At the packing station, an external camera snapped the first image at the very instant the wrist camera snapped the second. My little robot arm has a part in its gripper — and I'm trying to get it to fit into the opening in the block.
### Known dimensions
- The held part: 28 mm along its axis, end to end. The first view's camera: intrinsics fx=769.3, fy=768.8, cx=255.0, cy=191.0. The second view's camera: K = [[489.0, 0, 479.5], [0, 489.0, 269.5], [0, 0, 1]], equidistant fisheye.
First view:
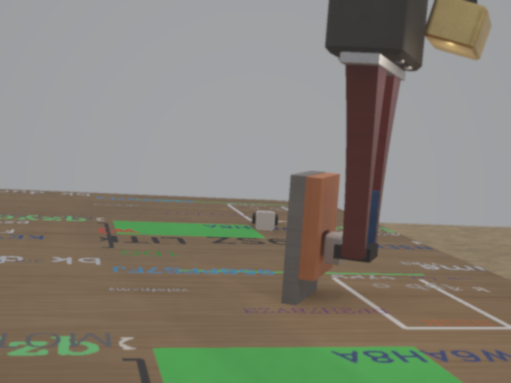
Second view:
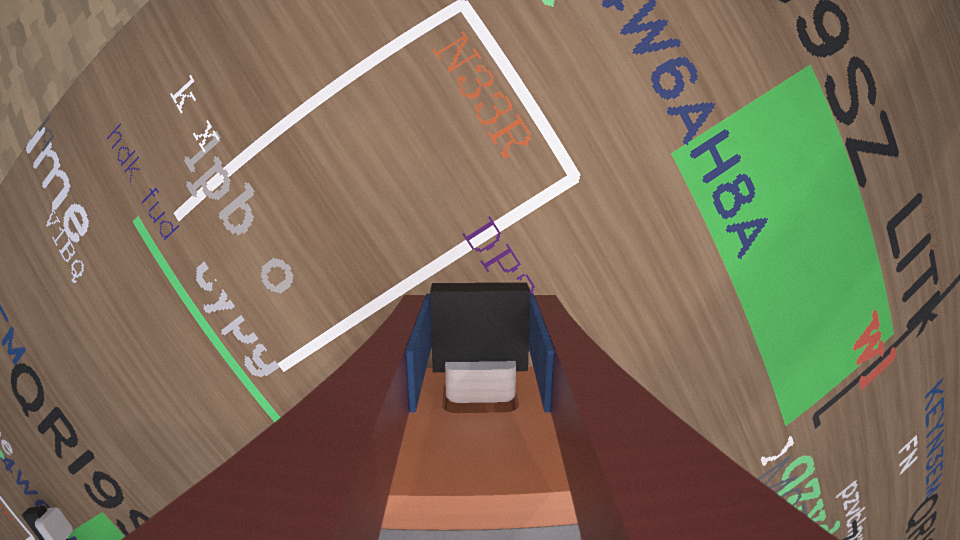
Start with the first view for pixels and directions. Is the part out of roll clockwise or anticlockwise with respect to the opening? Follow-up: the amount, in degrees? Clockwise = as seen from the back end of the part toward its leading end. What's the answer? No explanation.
0.0 degrees

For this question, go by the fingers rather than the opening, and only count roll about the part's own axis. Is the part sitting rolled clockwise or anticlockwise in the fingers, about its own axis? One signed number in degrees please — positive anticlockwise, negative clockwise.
2.0

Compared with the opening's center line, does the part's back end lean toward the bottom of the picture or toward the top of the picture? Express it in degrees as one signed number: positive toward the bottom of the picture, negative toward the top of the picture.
-0.1

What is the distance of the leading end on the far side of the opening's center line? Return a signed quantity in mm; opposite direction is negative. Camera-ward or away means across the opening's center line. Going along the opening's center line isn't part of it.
0.0

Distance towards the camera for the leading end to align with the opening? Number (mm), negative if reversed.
0.0
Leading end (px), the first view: (327, 247)
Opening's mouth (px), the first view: (324, 246)
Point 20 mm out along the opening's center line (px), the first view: (356, 250)
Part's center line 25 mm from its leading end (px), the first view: (368, 252)
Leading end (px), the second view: (479, 387)
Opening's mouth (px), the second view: (479, 394)
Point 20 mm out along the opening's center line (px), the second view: (479, 326)
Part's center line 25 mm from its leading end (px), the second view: (479, 299)
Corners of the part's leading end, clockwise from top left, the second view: (449, 374), (508, 373), (514, 401), (447, 402)
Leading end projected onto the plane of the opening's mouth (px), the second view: (479, 394)
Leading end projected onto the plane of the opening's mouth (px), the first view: (324, 246)
